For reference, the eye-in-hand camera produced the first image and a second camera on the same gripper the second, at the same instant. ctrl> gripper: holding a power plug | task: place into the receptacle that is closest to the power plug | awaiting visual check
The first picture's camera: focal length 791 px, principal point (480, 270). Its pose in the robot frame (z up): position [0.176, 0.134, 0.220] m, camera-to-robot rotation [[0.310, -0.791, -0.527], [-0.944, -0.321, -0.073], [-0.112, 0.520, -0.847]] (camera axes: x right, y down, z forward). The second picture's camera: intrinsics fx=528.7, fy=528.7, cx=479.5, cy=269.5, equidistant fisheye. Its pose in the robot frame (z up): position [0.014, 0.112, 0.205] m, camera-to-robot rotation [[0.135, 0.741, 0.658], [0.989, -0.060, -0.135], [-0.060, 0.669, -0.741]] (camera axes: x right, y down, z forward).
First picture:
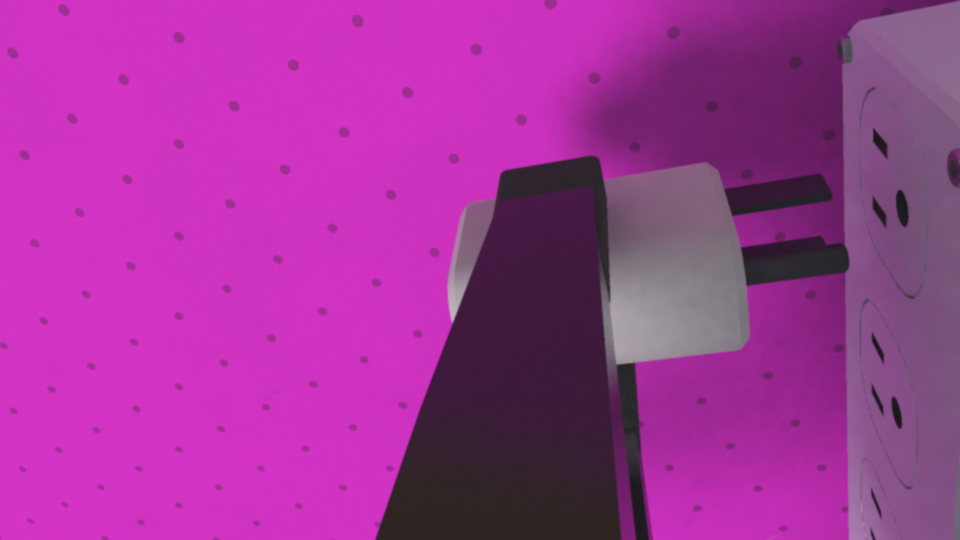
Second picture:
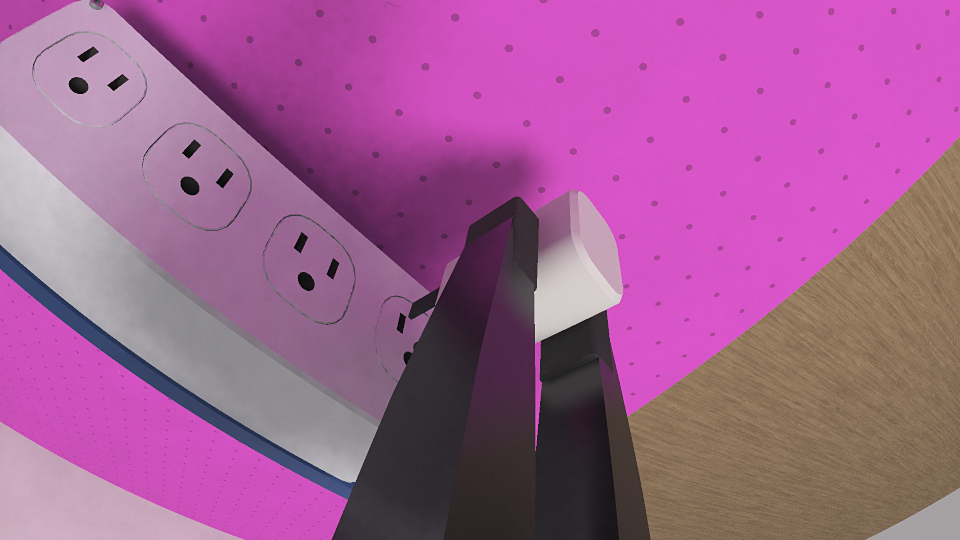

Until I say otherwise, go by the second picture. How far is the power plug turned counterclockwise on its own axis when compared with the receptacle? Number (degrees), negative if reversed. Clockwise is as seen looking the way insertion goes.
-5

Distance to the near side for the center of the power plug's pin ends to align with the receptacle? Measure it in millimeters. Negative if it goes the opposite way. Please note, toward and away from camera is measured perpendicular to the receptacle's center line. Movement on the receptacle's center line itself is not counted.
-6

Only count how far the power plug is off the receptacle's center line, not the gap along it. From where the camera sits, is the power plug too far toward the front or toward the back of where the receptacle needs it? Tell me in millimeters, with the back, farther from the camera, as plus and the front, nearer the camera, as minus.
-6 mm

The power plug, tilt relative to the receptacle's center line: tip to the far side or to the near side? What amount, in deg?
0°
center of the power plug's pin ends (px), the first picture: (836, 235)
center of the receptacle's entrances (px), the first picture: (889, 191)
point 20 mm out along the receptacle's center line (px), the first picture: (760, 211)
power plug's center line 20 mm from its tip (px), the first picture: (709, 254)
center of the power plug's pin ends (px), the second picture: (421, 336)
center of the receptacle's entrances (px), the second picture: (412, 345)
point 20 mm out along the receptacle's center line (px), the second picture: (459, 321)
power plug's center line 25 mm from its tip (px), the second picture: (486, 302)
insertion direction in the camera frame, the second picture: [-0.77, 0.44, 0.46]
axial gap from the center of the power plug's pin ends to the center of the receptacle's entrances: 9 mm
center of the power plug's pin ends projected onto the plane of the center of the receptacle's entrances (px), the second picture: (401, 347)
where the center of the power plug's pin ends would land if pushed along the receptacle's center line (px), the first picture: (896, 227)

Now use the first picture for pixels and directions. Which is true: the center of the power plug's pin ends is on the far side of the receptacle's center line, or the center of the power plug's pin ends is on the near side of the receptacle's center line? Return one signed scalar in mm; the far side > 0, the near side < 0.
-1

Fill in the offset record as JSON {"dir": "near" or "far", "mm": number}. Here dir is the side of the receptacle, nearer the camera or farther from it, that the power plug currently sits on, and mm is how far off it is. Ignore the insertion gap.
{"dir": "near", "mm": 1}
